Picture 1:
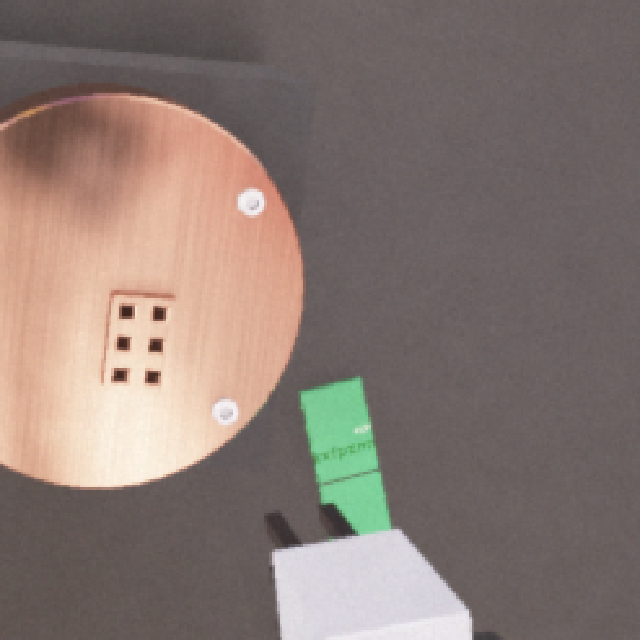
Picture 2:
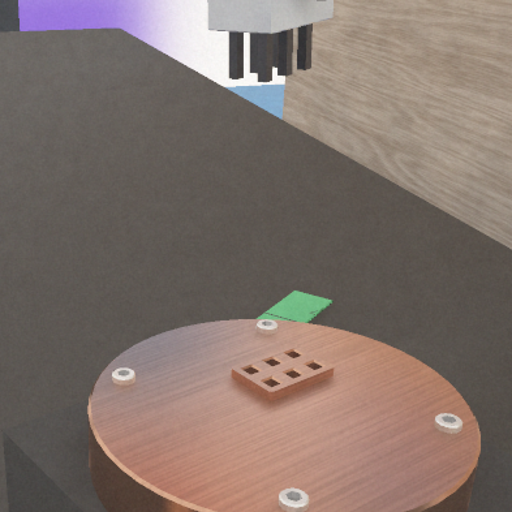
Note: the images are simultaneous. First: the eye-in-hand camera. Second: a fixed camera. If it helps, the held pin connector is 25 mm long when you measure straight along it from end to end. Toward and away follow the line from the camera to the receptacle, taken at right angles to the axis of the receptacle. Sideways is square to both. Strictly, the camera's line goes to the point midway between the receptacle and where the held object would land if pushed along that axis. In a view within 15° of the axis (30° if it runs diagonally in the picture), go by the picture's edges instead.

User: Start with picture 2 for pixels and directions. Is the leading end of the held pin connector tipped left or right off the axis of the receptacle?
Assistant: right
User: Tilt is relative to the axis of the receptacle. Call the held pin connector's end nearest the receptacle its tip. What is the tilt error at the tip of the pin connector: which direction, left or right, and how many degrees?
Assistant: Right, 3.1°
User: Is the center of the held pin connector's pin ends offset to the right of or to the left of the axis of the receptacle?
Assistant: left
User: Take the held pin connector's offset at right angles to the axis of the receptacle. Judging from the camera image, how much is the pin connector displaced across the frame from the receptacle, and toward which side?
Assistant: 9 mm toward the left
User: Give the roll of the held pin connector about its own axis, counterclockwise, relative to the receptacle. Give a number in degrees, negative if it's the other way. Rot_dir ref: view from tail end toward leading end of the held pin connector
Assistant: 12.2
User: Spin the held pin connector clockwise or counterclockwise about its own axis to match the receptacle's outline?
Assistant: clockwise
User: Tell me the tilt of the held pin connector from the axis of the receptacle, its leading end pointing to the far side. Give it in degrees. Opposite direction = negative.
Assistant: 1.0
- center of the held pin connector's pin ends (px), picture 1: [305, 569]
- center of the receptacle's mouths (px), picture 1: [140, 345]
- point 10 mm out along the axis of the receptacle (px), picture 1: [150, 367]
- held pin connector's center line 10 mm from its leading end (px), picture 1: [340, 624]
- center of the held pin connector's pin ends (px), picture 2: [270, 73]
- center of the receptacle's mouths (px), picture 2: [283, 367]
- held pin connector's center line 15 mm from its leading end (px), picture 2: [271, 6]
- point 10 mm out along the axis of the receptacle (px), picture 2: [285, 334]
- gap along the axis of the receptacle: 79 mm
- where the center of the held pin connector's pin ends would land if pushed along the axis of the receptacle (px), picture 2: [250, 366]
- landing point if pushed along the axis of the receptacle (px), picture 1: [165, 318]
